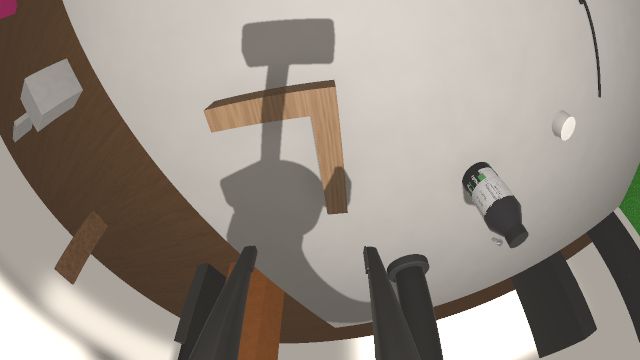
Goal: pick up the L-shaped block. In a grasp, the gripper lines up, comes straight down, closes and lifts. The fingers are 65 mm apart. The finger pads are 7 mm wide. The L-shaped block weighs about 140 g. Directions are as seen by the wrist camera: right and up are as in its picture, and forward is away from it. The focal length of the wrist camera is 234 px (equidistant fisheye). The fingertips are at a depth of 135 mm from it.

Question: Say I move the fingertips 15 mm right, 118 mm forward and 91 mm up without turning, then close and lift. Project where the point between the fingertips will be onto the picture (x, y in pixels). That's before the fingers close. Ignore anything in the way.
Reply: (327, 134)

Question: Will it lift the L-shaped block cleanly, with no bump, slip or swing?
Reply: Yes.

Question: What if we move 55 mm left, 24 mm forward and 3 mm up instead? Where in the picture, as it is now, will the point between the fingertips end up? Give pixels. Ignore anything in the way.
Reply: (235, 233)

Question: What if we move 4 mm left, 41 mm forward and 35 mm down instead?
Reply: (306, 275)

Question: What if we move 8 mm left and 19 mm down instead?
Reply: (296, 277)
